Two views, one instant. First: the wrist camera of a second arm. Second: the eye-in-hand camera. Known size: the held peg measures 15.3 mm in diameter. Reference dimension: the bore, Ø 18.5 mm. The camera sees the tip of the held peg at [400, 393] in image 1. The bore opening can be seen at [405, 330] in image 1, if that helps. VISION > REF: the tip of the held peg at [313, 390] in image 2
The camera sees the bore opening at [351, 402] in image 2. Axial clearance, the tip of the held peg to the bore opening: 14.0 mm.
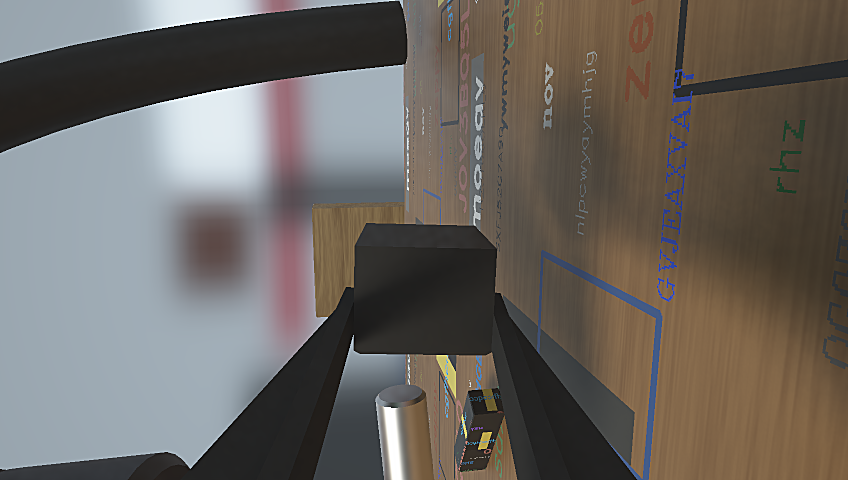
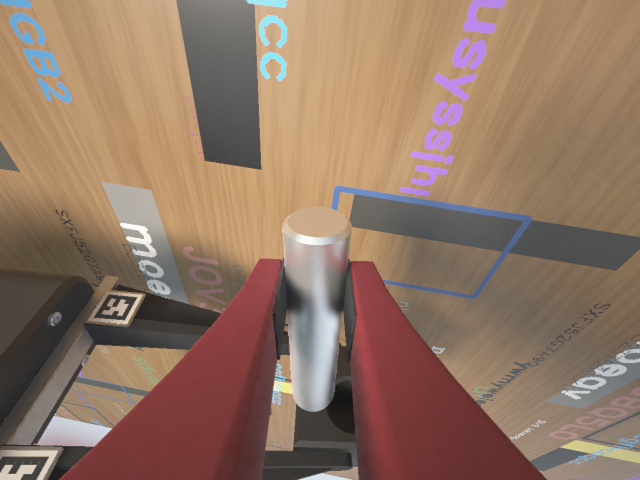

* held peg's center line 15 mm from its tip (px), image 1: [405, 440]
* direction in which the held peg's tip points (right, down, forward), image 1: [-0.09, -0.99, -0.11]
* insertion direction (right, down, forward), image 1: [0.03, -0.99, -0.16]
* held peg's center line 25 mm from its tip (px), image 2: [314, 349]
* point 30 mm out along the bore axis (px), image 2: [364, 370]
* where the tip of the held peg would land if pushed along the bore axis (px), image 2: [311, 404]
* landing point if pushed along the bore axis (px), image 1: [401, 348]

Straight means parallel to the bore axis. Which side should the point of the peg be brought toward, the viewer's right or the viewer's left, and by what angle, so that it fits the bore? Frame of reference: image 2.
The viewer's left, 5°

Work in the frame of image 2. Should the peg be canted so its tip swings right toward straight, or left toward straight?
Left

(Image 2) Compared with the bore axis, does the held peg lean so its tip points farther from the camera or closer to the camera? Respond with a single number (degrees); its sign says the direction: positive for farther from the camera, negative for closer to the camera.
-6

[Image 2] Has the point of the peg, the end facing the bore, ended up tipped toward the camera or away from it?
Toward the camera

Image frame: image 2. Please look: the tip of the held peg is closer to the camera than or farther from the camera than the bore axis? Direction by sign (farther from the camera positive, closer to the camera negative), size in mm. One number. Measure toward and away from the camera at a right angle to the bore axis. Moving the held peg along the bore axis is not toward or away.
-6.1

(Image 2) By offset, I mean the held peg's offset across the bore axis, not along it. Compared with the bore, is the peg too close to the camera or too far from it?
Too close
